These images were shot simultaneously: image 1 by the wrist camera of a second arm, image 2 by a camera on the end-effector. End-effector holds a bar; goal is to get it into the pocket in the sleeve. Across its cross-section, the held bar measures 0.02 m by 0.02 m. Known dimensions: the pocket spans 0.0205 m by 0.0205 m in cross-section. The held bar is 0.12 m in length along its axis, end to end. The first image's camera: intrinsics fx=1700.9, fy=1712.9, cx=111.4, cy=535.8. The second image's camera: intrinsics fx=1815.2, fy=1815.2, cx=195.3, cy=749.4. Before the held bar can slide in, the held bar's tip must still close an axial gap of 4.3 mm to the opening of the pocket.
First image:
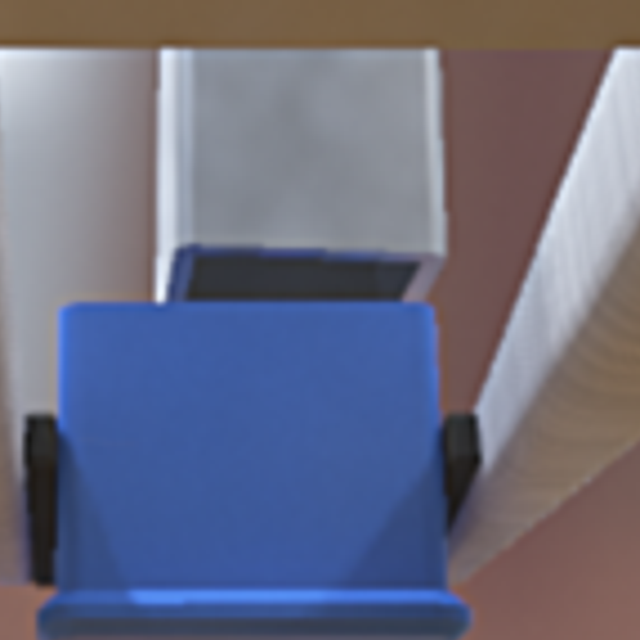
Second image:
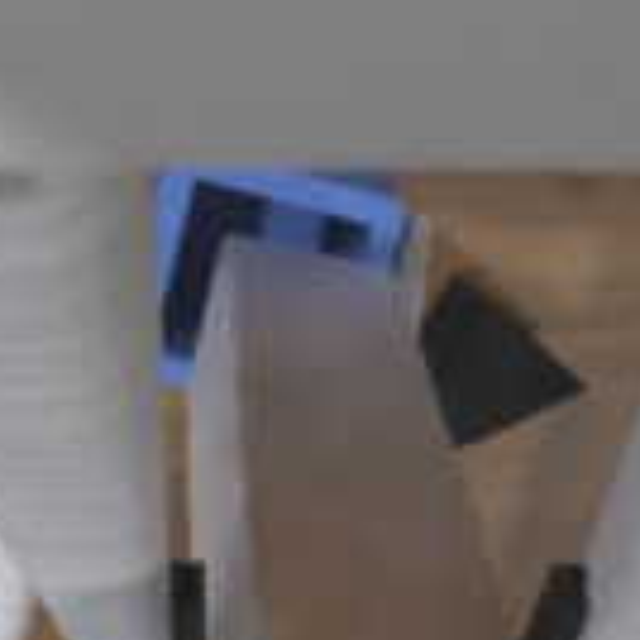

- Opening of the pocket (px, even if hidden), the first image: (234, 367)
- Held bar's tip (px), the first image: (292, 301)
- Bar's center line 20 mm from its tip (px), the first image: (290, 68)
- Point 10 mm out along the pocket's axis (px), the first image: (231, 248)
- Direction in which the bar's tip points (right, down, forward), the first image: [-0.02, 0.97, -0.25]
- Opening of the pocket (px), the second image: (259, 289)
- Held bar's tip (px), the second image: (290, 336)
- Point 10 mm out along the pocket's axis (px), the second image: (261, 318)
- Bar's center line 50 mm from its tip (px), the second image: (321, 525)
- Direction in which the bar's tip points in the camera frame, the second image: [-0.01, -0.53, 0.85]
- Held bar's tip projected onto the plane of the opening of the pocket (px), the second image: (288, 324)
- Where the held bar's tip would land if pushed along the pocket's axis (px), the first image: (293, 353)
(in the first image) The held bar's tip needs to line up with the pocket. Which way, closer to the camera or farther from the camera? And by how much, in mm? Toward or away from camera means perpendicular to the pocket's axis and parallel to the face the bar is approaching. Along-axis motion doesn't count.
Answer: Farther, 2.6 mm
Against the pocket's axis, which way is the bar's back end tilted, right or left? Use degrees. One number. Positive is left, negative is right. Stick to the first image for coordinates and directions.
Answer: -1
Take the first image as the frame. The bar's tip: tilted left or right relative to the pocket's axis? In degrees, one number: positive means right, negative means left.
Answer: -1
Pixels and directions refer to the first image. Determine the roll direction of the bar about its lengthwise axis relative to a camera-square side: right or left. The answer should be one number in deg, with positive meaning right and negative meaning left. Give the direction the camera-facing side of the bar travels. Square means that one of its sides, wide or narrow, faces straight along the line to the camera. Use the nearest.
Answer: 9
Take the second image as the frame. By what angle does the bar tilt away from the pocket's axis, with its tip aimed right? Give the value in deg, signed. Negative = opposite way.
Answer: -1
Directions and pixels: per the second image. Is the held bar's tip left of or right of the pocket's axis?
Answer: Right
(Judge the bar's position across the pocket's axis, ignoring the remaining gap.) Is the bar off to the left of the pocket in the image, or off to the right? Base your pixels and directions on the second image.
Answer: It's off to the right.
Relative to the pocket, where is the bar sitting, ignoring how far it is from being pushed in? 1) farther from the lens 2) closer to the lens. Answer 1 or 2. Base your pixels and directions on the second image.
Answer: 1
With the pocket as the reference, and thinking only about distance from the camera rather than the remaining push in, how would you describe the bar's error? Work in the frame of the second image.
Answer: Further from the camera than the target
